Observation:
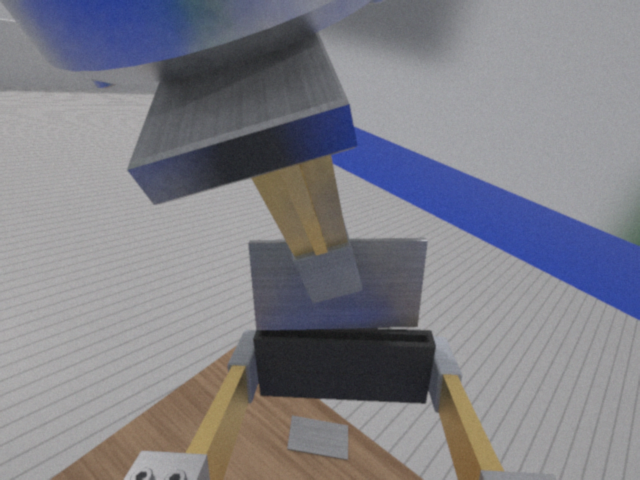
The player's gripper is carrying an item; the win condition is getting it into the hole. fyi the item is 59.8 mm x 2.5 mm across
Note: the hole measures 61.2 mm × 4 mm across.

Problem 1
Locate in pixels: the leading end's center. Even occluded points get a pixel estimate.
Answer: (337, 326)
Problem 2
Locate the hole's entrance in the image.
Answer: (343, 334)
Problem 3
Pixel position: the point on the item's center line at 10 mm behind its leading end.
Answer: (337, 304)
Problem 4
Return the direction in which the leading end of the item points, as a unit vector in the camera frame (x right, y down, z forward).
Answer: [0.00, 0.92, 0.40]
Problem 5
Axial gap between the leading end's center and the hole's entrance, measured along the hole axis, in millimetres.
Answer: 1.9 mm
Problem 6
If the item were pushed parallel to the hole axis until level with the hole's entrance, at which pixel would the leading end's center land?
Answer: (337, 330)
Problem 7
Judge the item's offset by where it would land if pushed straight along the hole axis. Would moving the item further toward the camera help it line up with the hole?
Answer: Yes
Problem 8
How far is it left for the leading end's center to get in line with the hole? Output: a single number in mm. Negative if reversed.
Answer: -2.4
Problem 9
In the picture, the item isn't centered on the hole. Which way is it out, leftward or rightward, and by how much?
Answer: Leftward, 2.4 mm
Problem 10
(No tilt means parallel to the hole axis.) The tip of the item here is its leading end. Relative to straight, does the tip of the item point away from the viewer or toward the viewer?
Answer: toward
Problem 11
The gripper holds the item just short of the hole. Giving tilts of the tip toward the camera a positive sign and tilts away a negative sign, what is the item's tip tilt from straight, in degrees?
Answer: +4.5°
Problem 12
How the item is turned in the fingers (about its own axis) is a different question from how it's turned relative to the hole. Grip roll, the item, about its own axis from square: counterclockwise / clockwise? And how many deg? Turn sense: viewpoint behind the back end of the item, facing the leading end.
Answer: 7.8 degrees clockwise
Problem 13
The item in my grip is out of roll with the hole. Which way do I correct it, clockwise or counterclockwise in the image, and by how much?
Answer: Clockwise, by 5.1°.
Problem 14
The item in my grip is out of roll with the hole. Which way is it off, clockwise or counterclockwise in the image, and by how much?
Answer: Counterclockwise, by 5.1°.
